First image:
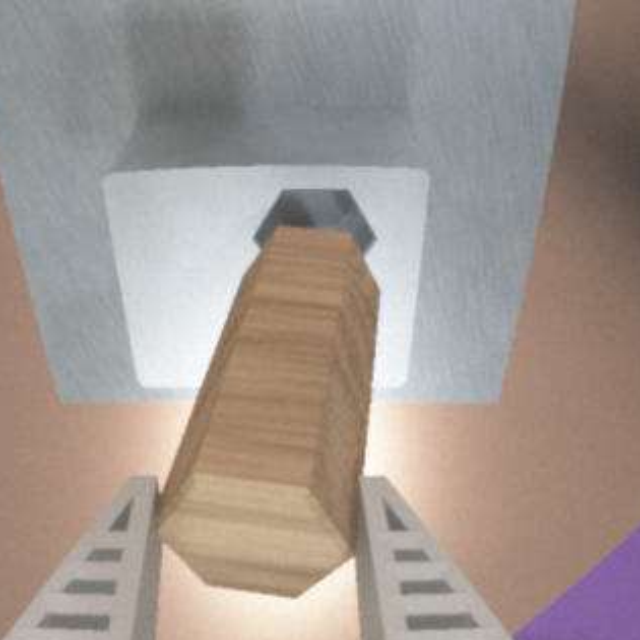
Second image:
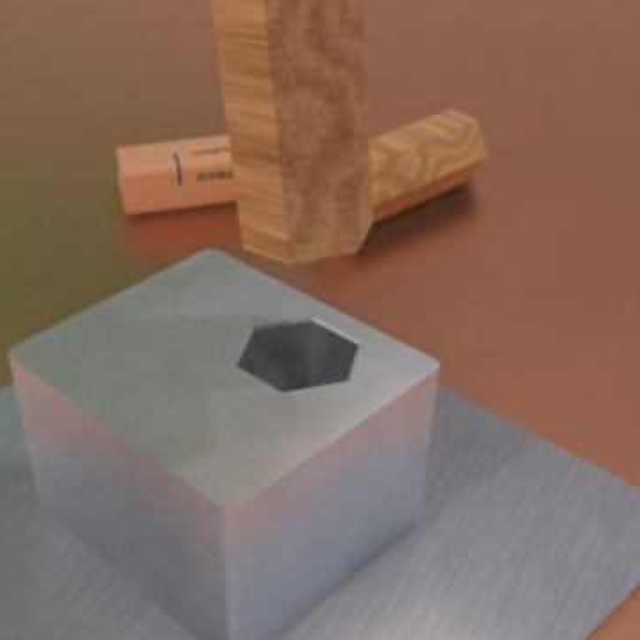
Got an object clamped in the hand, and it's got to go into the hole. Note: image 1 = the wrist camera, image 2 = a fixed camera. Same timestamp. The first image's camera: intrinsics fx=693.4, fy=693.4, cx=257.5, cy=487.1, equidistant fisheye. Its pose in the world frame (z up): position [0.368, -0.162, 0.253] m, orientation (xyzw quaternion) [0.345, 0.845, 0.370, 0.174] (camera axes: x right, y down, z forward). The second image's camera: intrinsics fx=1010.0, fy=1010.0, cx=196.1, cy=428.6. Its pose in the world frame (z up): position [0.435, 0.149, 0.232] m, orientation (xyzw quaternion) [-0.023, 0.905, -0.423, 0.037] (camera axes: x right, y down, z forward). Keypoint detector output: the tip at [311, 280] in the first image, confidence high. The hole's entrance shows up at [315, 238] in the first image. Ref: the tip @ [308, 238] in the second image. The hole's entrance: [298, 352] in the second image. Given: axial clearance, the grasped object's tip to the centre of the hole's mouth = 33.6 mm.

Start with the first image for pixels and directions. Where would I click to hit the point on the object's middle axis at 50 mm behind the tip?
[282, 406]
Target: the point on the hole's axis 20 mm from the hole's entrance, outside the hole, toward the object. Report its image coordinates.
[317, 271]
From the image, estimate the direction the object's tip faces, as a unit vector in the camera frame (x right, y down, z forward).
[0.18, -0.74, 0.65]
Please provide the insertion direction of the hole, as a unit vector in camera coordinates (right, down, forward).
[0.04, -0.74, 0.67]
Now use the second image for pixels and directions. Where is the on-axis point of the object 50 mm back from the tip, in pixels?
[291, 44]
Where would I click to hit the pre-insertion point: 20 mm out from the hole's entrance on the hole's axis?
[299, 292]
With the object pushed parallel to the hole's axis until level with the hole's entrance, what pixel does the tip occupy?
[306, 342]
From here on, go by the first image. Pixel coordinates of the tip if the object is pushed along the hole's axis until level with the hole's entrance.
[309, 222]
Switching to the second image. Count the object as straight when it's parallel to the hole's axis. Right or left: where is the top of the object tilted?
left
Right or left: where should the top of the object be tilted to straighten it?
right
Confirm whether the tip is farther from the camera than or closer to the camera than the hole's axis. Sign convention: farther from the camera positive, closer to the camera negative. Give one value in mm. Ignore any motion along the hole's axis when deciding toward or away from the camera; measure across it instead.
5.1
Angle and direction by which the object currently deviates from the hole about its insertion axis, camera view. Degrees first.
2° clockwise
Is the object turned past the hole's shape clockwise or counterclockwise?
clockwise
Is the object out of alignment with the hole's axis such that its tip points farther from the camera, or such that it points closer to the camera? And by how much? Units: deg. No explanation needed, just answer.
closer, 5°
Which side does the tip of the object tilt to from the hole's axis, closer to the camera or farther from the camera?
closer
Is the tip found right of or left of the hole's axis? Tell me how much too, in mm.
right, 2.2 mm
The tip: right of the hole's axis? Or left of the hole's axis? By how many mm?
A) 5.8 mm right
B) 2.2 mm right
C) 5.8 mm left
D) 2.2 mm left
B
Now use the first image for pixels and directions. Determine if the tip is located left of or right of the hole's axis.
left
